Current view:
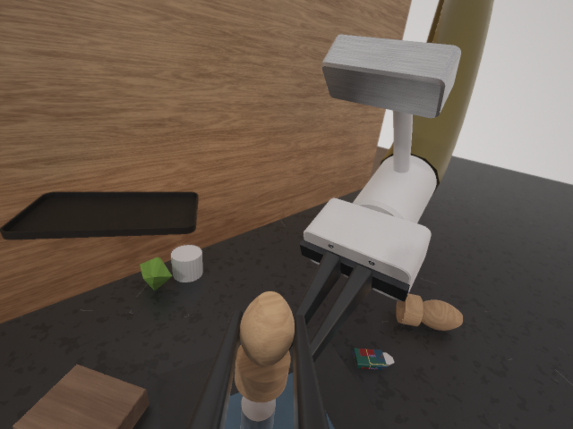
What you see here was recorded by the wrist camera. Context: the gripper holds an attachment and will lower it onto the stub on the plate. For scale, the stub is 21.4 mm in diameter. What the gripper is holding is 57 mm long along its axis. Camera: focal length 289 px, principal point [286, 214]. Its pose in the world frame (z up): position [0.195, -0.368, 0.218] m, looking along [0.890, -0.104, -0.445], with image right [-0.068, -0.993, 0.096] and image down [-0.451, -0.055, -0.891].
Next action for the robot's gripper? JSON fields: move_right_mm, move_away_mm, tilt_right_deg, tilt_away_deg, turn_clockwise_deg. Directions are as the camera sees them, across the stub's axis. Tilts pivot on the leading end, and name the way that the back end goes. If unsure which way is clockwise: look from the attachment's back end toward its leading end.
{"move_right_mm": -0.1, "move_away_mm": 0.1, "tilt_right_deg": -2, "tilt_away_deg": -1, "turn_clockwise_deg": 0}
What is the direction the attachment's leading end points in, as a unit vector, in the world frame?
[-0.02, 0.03, -1.00]
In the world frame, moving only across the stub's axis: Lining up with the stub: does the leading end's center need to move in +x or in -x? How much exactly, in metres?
0.0001 m +x
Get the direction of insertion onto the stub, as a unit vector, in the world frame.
[0.00, 0.00, -1.00]
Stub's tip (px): [258, 402]
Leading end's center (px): [261, 376]
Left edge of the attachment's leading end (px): [235, 374]
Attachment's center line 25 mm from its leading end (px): [265, 345]
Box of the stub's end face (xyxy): [241, 385, 275, 421]
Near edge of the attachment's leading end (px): [258, 403]
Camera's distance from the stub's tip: 21.3 cm
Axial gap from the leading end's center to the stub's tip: 0.0250 m
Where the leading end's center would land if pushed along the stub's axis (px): [258, 402]
